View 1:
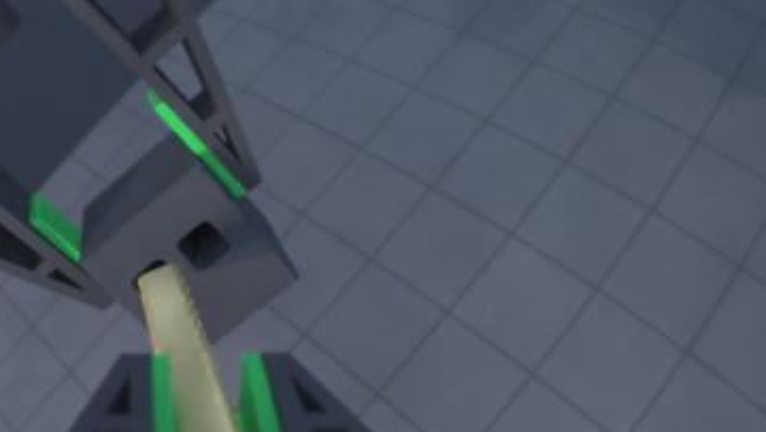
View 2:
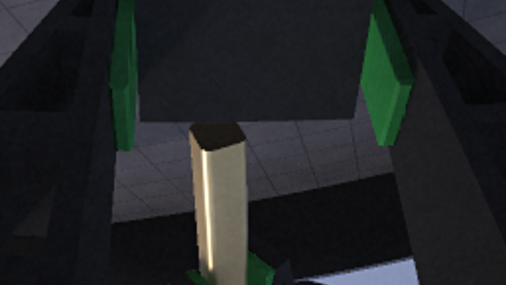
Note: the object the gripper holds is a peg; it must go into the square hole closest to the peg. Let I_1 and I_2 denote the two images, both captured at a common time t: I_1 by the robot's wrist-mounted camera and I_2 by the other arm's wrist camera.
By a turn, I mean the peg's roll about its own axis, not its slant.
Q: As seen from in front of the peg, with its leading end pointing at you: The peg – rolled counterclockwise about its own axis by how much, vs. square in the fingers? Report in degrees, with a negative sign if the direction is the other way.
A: -22

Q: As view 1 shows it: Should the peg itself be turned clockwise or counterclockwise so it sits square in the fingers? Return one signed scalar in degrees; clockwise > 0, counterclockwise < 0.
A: 22

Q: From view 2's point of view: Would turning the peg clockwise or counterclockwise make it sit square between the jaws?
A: Counterclockwise
